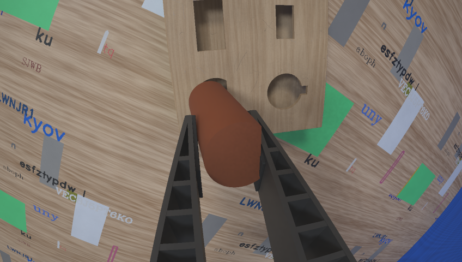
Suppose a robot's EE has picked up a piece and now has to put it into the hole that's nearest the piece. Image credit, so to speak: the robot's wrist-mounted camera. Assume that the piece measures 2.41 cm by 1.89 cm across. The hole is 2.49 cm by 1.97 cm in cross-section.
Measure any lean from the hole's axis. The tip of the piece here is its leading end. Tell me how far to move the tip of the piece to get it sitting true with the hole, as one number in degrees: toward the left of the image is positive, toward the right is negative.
-5°
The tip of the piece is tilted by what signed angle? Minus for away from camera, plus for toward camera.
-2°
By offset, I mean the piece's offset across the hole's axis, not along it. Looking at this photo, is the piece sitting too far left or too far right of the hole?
It's sitting too far left.
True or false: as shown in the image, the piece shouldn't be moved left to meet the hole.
True
